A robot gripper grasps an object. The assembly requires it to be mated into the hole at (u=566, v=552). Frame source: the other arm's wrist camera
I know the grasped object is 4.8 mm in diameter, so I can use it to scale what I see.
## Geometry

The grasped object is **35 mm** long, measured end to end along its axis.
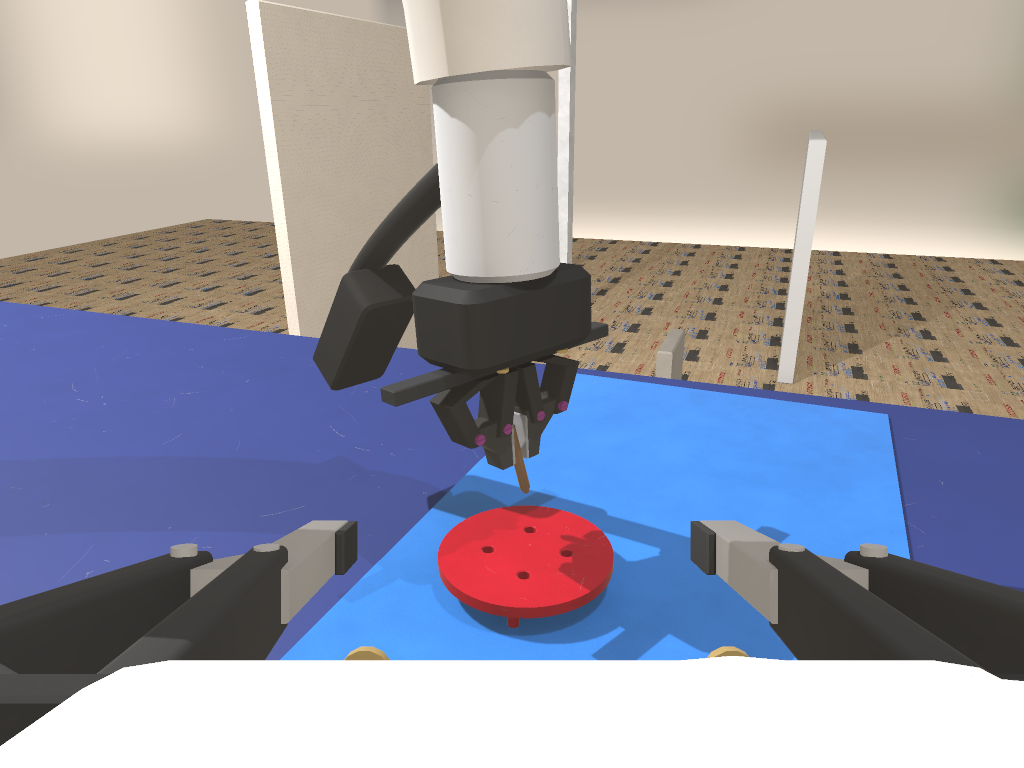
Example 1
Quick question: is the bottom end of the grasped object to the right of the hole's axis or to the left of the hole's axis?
left
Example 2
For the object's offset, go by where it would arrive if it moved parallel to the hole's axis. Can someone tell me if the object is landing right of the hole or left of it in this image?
It's landing left of it.
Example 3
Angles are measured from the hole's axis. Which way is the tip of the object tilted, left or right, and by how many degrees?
Right, 11 degrees
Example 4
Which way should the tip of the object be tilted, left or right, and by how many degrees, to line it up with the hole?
Left, 11 degrees
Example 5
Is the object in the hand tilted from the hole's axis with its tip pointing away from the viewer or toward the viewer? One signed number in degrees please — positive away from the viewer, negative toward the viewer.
7
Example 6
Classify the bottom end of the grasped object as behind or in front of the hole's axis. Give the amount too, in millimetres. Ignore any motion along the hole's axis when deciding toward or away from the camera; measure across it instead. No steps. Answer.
16 mm behind
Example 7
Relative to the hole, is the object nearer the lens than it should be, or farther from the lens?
Farther
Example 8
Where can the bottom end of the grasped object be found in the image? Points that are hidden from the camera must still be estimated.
(526, 491)
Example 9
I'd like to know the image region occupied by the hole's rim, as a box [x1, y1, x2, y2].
[560, 549, 572, 556]
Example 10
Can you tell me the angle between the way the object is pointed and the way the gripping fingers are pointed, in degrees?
12
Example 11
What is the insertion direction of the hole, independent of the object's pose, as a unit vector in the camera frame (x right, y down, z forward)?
[0.01, 0.93, 0.37]
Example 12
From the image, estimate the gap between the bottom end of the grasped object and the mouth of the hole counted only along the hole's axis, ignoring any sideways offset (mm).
21
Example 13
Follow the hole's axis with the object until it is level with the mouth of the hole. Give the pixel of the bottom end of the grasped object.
(526, 531)
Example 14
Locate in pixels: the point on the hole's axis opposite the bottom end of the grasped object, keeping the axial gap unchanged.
(567, 511)
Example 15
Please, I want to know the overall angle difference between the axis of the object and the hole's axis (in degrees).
13
